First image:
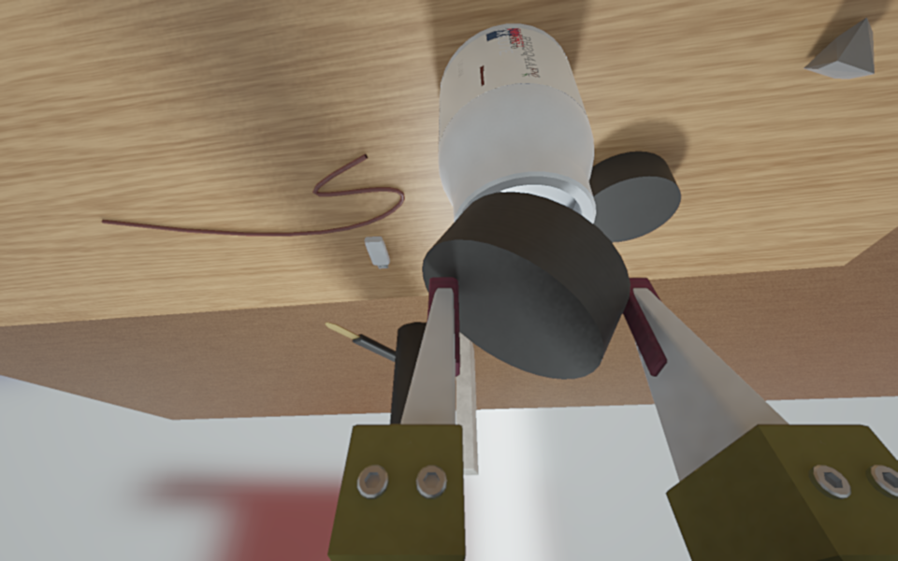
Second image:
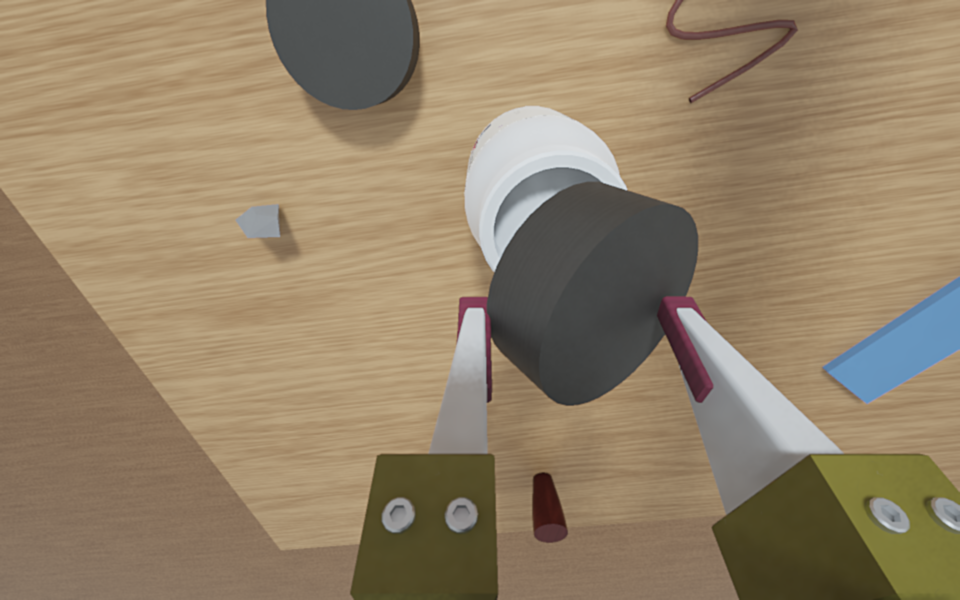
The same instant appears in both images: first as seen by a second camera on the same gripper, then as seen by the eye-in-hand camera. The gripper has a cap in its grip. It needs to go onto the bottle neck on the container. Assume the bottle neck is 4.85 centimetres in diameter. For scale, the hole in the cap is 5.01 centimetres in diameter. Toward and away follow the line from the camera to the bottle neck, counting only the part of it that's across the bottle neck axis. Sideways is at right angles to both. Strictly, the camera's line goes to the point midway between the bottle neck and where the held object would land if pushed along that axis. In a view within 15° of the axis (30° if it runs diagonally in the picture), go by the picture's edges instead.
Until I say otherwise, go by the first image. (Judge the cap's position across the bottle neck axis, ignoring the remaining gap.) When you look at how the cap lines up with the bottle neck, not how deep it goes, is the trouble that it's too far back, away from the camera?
No
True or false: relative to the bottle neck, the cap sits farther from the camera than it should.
False
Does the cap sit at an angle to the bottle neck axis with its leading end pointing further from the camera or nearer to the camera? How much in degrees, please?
Further, 12°
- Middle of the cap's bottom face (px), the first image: (533, 267)
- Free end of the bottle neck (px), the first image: (522, 228)
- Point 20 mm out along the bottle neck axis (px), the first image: (529, 276)
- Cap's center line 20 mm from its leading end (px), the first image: (502, 316)
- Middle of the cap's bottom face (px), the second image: (566, 280)
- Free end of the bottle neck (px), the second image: (555, 231)
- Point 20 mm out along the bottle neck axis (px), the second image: (568, 258)
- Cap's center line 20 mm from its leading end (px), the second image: (624, 314)
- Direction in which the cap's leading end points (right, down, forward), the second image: [-0.55, -0.46, 0.70]
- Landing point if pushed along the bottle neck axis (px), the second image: (554, 250)
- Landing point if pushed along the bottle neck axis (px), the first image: (526, 215)
